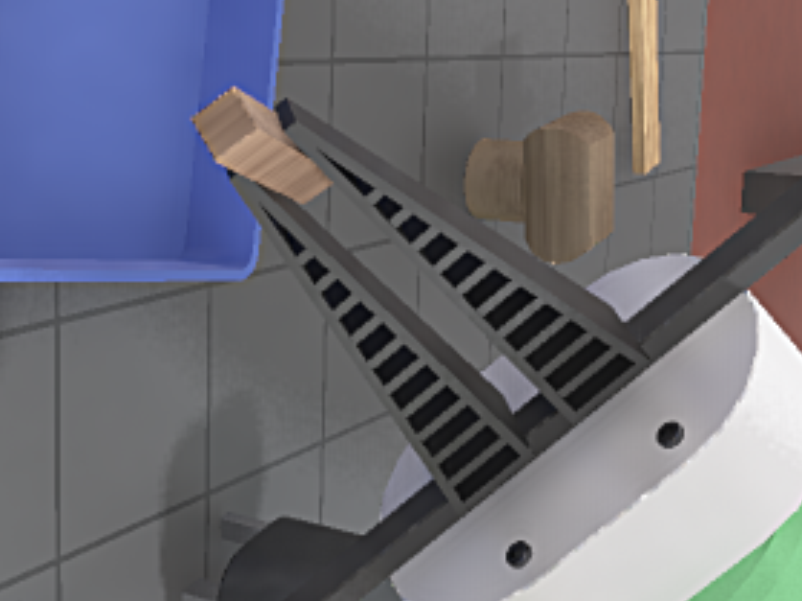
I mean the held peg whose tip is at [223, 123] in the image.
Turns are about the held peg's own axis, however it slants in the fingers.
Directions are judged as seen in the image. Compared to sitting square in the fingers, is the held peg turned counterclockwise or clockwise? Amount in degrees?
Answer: Clockwise, 6 deg
